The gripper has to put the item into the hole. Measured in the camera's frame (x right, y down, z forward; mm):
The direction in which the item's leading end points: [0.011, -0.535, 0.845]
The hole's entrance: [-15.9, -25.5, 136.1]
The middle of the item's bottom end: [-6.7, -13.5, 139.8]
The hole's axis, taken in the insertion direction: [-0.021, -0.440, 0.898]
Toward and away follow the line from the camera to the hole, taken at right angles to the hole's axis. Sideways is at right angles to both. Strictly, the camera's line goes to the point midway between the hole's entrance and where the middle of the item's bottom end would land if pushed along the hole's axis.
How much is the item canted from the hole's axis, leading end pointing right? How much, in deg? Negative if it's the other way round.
0.6
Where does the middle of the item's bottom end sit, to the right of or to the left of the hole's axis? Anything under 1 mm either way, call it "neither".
right
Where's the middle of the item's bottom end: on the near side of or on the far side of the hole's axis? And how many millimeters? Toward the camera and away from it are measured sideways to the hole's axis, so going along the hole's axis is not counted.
far side, 10.3 mm
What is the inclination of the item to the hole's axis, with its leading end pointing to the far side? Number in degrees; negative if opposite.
-6.5
